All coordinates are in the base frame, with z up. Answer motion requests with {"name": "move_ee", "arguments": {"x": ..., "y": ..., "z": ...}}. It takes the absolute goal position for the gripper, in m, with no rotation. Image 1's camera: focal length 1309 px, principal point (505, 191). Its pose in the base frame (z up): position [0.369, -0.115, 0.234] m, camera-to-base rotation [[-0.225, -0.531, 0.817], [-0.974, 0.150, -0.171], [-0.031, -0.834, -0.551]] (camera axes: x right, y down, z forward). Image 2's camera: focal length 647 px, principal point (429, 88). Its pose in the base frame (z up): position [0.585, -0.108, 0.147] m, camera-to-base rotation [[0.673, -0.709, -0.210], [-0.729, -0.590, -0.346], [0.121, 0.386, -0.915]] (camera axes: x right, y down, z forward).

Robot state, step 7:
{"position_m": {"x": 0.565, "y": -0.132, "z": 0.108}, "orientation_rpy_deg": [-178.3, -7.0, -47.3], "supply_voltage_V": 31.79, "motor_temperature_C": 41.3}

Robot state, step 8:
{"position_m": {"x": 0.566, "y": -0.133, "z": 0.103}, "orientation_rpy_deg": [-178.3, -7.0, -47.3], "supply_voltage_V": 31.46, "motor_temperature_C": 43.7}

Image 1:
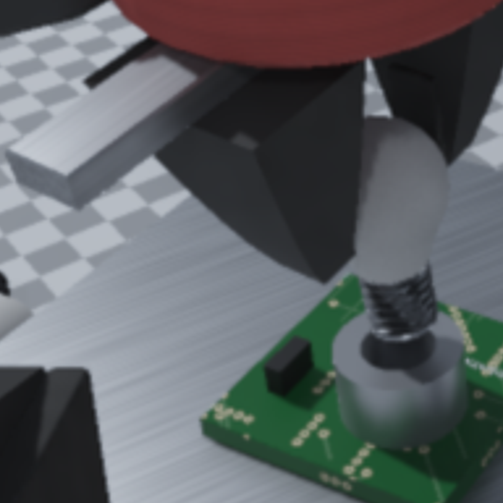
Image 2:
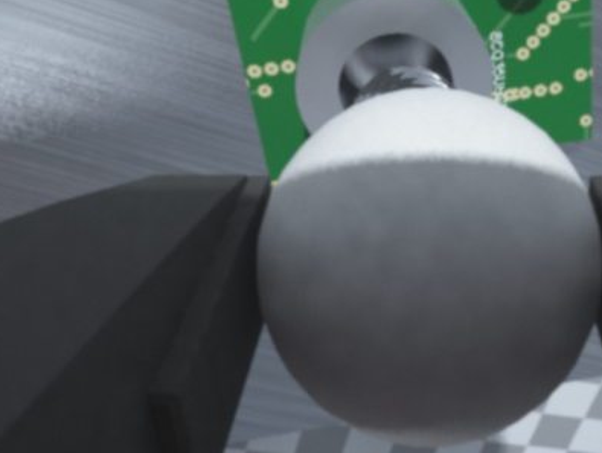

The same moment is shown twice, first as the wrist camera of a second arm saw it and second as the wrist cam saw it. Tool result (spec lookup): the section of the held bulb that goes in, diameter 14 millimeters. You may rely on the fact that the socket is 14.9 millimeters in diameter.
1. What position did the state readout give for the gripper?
{"x": 0.566, "y": -0.133, "z": 0.103}
